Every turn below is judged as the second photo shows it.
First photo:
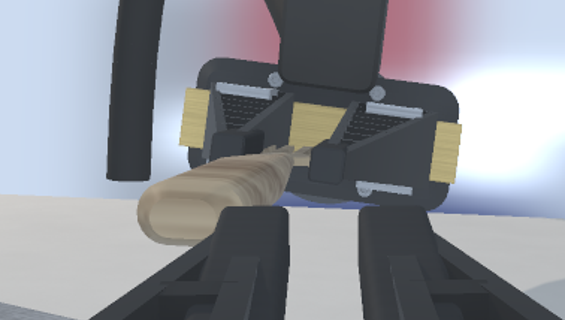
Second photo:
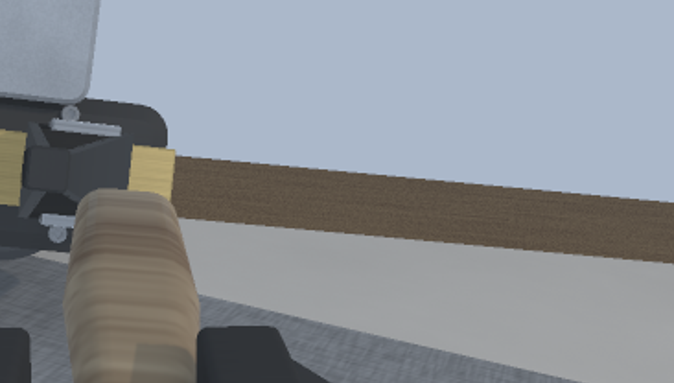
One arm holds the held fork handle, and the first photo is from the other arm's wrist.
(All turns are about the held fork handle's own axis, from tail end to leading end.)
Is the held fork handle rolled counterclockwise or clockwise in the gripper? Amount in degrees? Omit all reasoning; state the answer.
5 deg clockwise
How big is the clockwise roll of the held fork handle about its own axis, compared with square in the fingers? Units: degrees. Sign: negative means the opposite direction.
5
